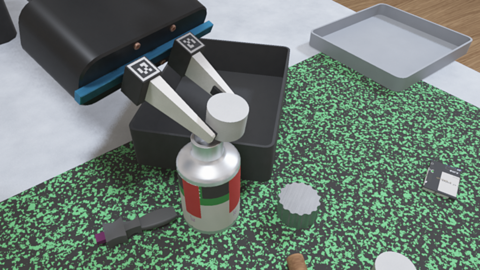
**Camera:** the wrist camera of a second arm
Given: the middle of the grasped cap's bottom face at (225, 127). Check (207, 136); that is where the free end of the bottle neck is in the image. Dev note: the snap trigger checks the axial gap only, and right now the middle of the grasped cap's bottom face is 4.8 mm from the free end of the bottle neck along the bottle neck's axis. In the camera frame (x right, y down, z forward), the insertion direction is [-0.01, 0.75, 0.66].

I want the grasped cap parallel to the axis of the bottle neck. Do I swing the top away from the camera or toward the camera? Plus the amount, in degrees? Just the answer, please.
away, 6.8°
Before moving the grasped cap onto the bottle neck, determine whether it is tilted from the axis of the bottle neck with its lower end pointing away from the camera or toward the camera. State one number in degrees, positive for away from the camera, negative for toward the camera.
6.8
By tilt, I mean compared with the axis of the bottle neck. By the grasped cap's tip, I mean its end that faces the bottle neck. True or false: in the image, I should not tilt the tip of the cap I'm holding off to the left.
True
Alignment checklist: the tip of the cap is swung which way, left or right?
left
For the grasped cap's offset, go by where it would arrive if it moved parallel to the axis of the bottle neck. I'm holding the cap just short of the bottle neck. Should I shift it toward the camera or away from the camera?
I should shift it toward the camera.
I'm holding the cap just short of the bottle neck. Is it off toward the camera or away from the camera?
It's off away from the camera.
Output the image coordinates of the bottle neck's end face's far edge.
(206, 126)
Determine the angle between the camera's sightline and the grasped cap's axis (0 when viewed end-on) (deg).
43.3°
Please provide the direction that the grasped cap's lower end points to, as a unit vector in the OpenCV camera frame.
[-0.13, 0.67, 0.73]
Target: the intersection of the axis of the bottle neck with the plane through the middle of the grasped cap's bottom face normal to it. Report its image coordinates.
(206, 131)
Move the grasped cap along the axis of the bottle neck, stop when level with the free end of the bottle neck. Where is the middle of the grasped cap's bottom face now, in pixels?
(225, 132)
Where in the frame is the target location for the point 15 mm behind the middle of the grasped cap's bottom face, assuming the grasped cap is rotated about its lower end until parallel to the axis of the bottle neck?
(224, 110)
